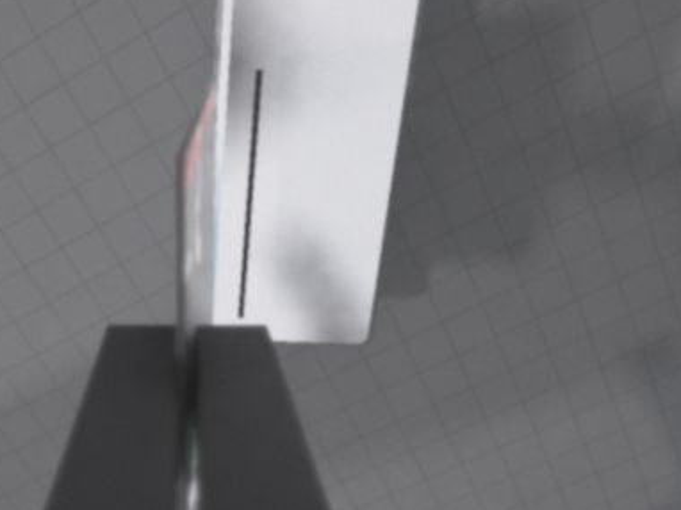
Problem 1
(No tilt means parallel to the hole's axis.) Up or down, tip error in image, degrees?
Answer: Down 2°
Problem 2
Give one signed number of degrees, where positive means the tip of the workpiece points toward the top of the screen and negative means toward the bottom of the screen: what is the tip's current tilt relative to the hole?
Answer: -2
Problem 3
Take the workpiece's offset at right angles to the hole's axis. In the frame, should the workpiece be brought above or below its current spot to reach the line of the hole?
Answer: Below
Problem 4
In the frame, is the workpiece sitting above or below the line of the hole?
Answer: Above
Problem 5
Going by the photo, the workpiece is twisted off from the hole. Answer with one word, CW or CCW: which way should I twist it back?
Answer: CW
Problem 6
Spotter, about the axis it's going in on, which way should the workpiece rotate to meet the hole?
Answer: Clockwise
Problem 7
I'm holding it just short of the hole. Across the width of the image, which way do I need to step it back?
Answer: To the right.
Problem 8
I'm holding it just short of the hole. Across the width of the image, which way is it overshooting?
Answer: To the left.
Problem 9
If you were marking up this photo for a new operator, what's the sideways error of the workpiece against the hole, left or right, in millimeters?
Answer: Left, 8.8 mm
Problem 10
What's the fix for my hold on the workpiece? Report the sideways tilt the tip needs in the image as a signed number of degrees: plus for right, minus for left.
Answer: -4°
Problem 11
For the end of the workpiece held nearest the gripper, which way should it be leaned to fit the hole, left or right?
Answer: right
